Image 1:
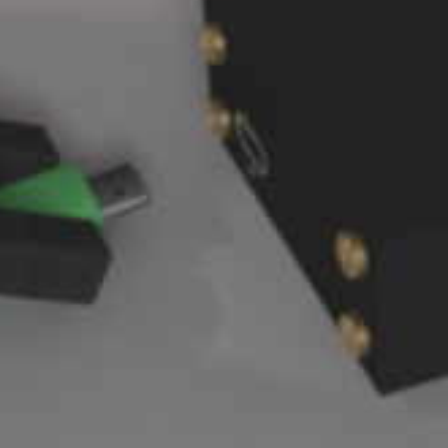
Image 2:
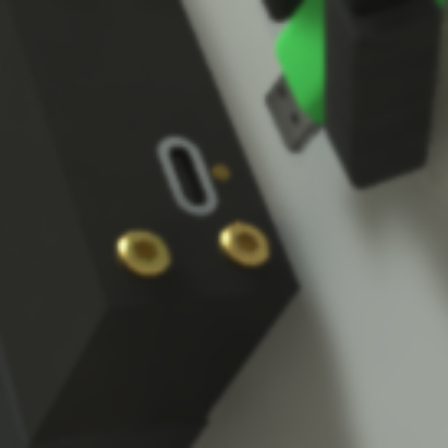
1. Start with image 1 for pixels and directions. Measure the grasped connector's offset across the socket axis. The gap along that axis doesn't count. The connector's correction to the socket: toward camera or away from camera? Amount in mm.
Toward camera, 6.1 mm.

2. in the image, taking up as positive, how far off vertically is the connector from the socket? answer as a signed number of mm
-1.0 mm

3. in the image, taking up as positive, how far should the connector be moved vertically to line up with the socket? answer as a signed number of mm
+1.0 mm

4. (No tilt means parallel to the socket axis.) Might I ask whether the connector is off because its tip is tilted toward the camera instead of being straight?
Yes

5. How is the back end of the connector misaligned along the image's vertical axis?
Tilted down

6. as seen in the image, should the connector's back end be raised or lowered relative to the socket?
it should be raised.
